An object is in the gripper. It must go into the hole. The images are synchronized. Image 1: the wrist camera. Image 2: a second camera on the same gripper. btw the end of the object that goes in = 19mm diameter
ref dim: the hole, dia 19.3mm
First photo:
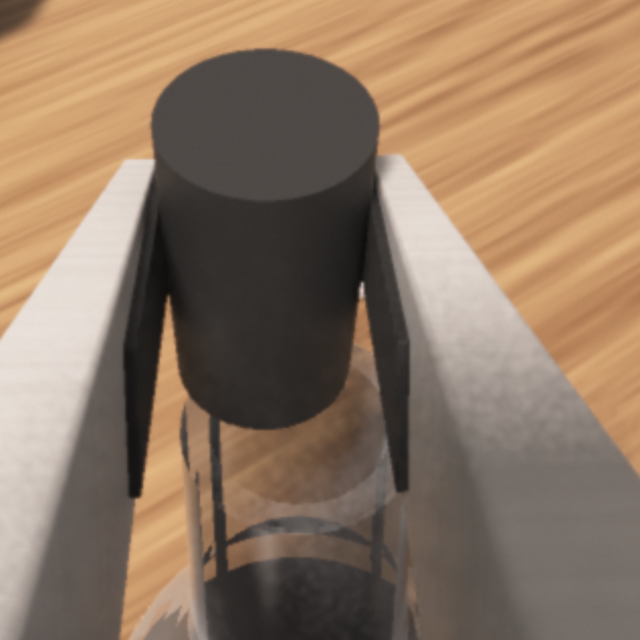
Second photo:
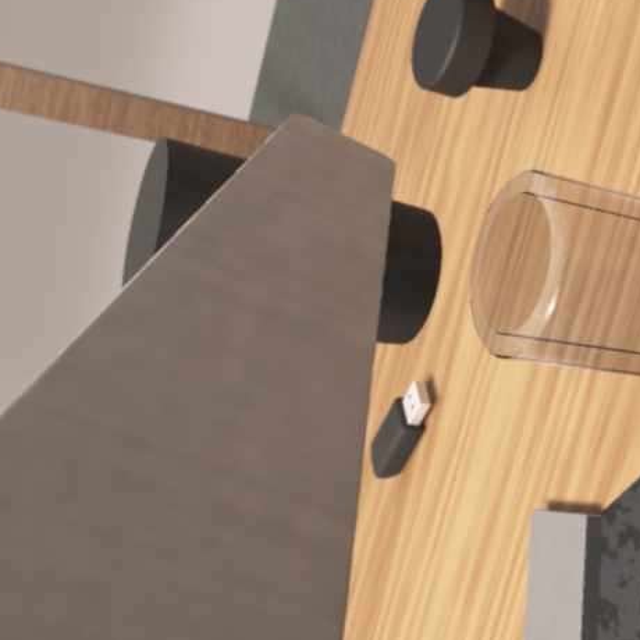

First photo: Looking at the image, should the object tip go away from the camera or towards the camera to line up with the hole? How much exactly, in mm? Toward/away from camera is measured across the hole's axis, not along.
Away, 2 mm
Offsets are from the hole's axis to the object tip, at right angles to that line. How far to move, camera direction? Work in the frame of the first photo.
2 mm away from the camera.
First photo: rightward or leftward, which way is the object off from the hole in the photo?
leftward
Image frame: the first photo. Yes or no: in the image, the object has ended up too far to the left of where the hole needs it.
Yes
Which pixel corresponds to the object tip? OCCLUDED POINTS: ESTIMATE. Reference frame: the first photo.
(263, 356)
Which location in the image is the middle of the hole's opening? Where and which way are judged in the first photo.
(299, 423)
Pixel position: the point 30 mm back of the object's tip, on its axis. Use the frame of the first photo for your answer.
(265, 128)
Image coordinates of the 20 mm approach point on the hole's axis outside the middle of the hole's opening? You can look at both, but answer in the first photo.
(299, 292)
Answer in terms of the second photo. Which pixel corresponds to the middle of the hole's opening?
(512, 262)
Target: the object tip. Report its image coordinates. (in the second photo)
(411, 276)
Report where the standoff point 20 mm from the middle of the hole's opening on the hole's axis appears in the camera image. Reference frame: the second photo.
(368, 235)
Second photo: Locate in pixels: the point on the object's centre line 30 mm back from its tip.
(154, 229)
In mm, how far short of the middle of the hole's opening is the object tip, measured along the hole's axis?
13 mm
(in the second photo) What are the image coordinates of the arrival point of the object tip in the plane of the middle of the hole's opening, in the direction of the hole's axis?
(503, 291)
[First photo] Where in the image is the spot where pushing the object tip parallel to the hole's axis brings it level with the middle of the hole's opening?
(265, 440)
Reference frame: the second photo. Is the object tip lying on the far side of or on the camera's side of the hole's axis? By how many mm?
Far side, 1 mm
